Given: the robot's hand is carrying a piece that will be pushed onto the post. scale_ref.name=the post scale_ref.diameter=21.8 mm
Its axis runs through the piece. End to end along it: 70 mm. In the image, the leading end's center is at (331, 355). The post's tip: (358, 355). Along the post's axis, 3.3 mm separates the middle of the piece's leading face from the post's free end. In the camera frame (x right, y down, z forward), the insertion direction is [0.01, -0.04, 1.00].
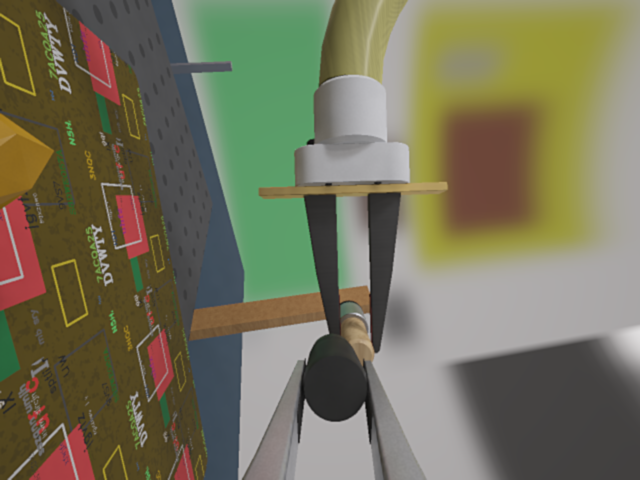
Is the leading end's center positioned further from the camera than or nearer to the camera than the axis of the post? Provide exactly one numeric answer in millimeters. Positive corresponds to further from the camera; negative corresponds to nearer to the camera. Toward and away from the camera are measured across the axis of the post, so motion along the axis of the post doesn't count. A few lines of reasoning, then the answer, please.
Leading end at (331, 355), post at (358, 355)
Gap along the axis ≈ 3.3 mm
Pushed straight on, it lands at (331, 353)
Its miss has a component of 5.2 px nearer to the camera
Scale that way ≈ 1.47 px/mm
Offset = 5.2 / 1.47 = 3.5 mm
Answer: -3.5

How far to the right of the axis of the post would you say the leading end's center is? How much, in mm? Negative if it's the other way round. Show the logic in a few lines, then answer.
Leading end at (331, 355), post at (358, 355)
Gap along the axis ≈ 3.3 mm
Pushed straight on, it lands at (331, 353)
Its miss has a component of 26.3 px to the left
Scale that way ≈ 1.49 px/mm
Offset = 26.3 / 1.49 = 17.7 mm
Answer: -17.7

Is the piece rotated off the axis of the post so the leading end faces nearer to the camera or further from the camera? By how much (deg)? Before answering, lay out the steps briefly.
If it were straight, the piece would be seen about 22° from end-on
It's seen about 11° from end-on
Its rear end leans 22 - 11 = 11° nearer to the camera, so its leading end points further from the camera
Answer: Further, 11°

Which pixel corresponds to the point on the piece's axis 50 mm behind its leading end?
(334, 376)

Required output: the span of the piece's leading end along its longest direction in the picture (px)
45 px

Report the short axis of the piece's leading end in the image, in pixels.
42 px

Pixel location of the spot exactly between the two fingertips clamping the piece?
(334, 371)

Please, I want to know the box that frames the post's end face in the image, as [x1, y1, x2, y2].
[345, 342, 371, 368]

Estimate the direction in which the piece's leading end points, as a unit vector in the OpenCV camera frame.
[-0.01, 0.15, 0.99]

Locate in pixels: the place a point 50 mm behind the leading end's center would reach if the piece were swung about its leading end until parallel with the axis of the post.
(332, 395)

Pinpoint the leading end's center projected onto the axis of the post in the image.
(359, 357)
